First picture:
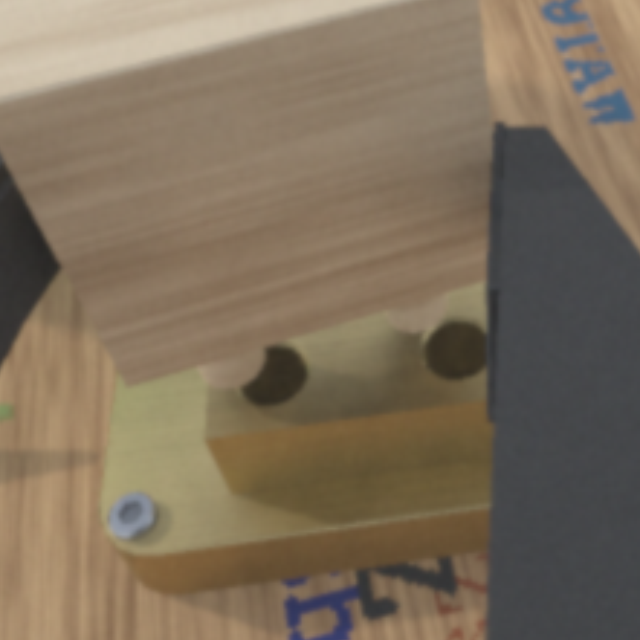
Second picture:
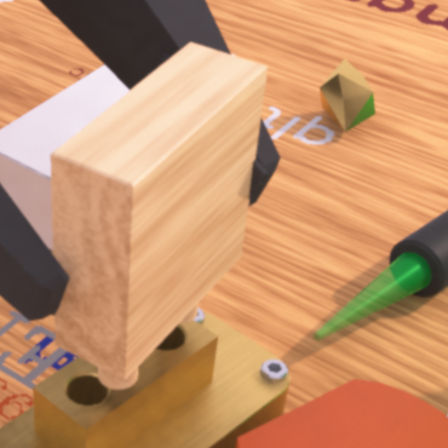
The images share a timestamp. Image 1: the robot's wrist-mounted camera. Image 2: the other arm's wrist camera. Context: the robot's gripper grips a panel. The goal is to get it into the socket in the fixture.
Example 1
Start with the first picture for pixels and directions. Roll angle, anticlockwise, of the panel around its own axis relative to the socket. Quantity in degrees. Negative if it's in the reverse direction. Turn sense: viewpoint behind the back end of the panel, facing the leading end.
11

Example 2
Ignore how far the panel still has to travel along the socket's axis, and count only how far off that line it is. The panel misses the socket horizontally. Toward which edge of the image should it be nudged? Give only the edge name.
right

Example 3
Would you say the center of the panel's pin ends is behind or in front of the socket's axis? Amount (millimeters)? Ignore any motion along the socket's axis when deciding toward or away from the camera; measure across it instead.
behind, 3.1 mm

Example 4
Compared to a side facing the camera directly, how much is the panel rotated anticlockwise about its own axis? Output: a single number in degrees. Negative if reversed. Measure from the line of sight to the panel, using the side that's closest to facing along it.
-2

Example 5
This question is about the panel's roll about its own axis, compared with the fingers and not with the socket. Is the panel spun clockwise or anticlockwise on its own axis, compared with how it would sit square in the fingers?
anticlockwise

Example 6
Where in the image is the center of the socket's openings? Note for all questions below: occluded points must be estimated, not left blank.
(364, 360)

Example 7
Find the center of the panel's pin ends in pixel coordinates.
(326, 334)

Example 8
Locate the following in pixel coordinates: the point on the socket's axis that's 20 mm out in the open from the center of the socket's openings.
(340, 273)

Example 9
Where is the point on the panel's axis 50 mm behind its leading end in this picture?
(247, 69)

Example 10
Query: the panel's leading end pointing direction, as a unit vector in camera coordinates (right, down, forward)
[0.05, 0.70, 0.71]

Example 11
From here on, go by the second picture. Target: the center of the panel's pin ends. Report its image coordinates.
(149, 344)

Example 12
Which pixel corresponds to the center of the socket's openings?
(127, 361)

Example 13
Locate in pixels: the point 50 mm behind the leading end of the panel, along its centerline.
(160, 159)

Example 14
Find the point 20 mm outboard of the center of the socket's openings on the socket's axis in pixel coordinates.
(130, 295)

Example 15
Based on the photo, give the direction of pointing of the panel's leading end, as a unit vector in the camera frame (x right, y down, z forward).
[0.05, 0.70, 0.71]

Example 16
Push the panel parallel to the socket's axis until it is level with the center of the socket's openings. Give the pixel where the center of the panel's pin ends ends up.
(148, 356)

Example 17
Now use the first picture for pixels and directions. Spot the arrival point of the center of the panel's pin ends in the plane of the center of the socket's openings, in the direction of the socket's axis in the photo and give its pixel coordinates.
(331, 351)
